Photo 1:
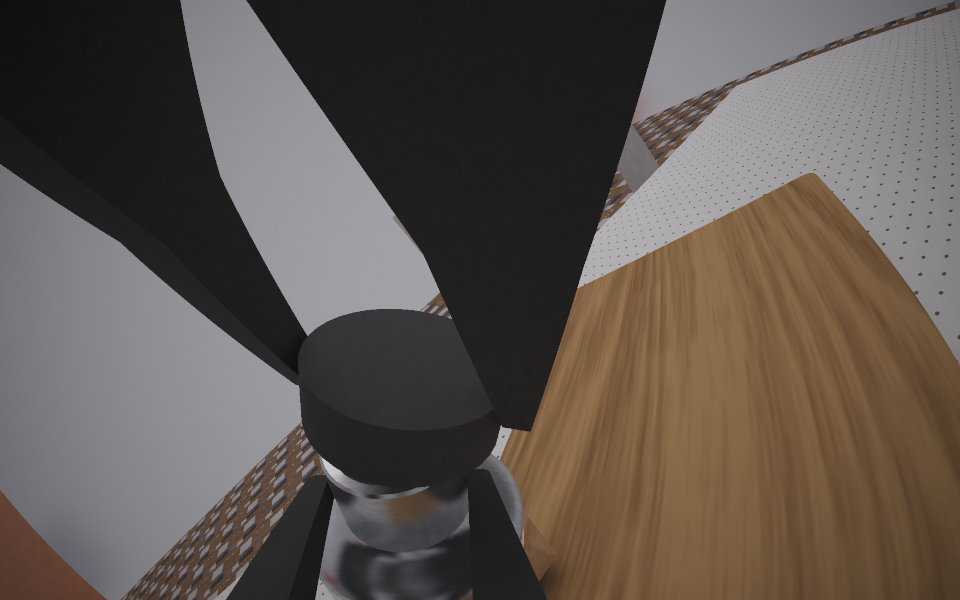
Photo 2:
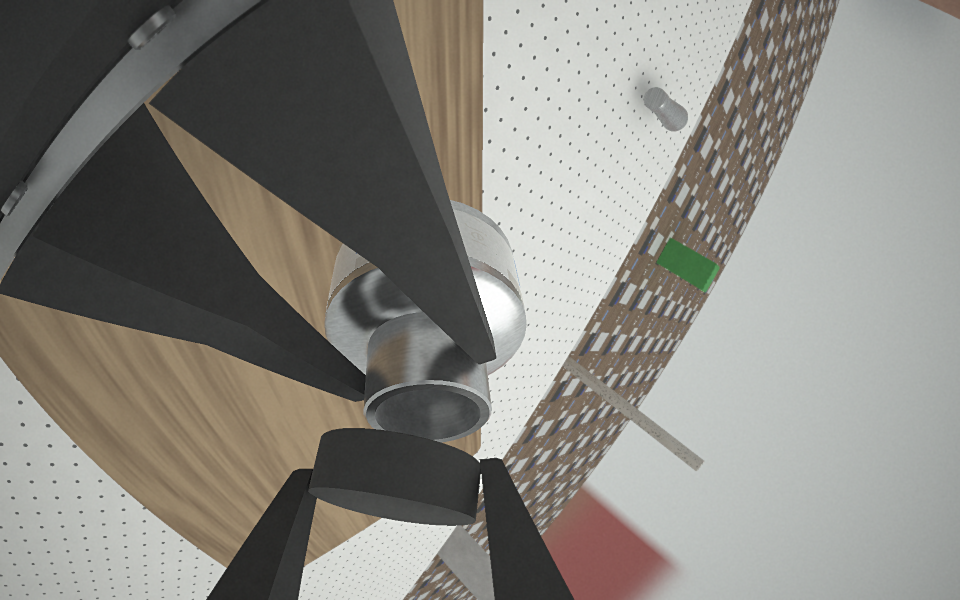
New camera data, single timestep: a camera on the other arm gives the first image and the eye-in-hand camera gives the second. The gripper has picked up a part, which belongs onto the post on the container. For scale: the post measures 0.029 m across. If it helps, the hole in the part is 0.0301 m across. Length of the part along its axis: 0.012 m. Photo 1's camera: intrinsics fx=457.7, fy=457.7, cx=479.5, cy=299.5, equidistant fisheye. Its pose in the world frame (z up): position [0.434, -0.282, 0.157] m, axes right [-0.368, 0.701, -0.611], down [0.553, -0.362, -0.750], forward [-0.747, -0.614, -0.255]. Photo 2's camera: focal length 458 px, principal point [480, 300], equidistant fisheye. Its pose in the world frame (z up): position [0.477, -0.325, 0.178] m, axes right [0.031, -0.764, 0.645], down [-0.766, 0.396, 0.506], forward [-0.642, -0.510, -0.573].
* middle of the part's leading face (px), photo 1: [400, 414]
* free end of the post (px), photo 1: [389, 439]
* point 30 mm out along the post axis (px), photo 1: [358, 303]
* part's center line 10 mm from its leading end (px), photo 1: [405, 366]
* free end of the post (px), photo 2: [427, 417]
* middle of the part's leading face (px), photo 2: [400, 456]
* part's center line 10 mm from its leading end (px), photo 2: [392, 502]
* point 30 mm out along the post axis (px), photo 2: [433, 548]
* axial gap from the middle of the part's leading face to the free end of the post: 10.6 mm
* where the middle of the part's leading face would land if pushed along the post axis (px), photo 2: [400, 412]
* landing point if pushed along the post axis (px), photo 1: [410, 456]
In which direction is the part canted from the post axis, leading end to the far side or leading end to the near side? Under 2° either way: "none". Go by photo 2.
near side
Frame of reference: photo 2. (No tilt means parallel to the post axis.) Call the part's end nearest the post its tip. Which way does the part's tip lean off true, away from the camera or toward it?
Toward
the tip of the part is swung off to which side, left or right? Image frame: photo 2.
right
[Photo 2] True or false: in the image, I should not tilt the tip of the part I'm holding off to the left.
False
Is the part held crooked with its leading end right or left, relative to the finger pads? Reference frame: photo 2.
right
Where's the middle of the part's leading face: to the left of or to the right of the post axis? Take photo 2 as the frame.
left
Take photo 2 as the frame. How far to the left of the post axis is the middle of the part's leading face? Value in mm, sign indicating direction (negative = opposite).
6.1
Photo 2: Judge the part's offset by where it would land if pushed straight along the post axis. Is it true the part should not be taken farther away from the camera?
No
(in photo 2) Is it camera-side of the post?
Yes.
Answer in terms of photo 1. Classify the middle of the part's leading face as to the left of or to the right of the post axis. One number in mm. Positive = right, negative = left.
3.0
